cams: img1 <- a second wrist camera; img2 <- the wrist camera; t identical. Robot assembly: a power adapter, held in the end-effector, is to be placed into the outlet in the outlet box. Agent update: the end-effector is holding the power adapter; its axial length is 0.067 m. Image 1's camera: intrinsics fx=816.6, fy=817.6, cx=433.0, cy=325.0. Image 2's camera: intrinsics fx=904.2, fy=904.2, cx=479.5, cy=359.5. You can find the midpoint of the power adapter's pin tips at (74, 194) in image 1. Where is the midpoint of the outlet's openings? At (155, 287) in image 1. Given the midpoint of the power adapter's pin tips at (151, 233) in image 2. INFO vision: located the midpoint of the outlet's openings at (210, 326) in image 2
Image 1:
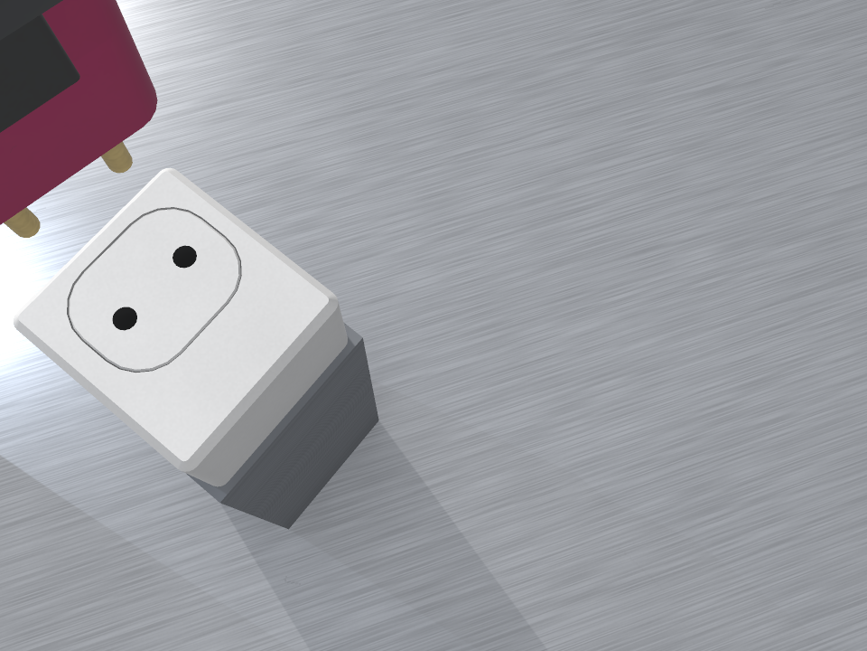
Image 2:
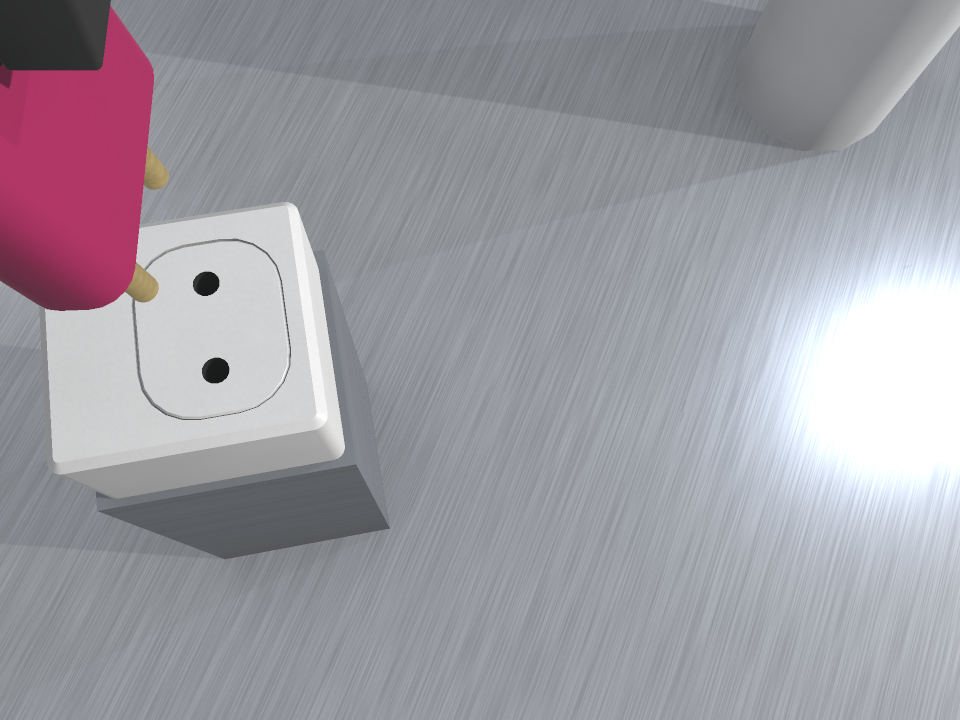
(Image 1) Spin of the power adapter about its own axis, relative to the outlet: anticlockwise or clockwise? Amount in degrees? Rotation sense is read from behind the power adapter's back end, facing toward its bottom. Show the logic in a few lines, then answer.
Across its bottom, its midline runs from (17, 234) to (130, 155)
Matched to the outlet, that would run from (25, 242) to (122, 148)
So it's rolled about 10° clockwise
Final answer: 10° clockwise
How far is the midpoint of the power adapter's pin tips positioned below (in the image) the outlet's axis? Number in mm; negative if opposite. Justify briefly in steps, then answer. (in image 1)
Bottom at (74, 194), outlet at (155, 287)
Gap along the axis ≈ 43.8 mm
Pushed straight in, it lands at (151, 281)
Its miss has a component of 6.2 px toward the top of the picture
Scale that way ≈ 4.21 px/mm
Offset = 6.2 / 4.21 = 1.5 mm
Final answer: -1.5
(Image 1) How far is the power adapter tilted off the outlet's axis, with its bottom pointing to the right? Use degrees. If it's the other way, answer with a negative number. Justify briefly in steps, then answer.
Bottom at (74, 194)
20 mm back along its center line: (32, 143)
If it were straight, that would be at (23, 135)
The difference has a component of 10.8 px to the right
At about 6.73 px/mm, that's 10.8 / 6.73 = 1.6 mm
Its back end leans asin(1.6 / 20) = 5° that way, so its bottom points to the left
Final answer: -5
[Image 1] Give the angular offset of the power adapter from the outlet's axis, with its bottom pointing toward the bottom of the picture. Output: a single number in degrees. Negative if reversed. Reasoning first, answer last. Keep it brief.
Bottom at (74, 194)
20 mm back along its center line: (32, 143)
If it were straight, that would be at (23, 135)
The difference has a component of 8.1 px toward the bottom of the picture
At about 5.99 px/mm, that's 8.1 / 5.99 = 1.4 mm
Its back end leans asin(1.4 / 20) = 4° that way, so its bottom points toward the top of the picture
Final answer: -4
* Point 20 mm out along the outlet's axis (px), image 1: (125, 253)
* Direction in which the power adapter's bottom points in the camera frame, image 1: [-0.11, 0.23, 0.97]
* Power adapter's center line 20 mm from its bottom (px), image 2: (89, 171)
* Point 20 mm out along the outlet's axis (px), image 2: (183, 289)
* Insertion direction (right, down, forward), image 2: [-0.03, 0.30, 0.95]
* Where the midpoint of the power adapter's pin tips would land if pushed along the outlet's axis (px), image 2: (219, 327)
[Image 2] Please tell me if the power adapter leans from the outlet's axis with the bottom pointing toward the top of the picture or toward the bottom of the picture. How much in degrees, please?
1° up
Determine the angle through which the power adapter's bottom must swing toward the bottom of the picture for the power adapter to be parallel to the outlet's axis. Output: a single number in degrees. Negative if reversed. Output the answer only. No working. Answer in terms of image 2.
1
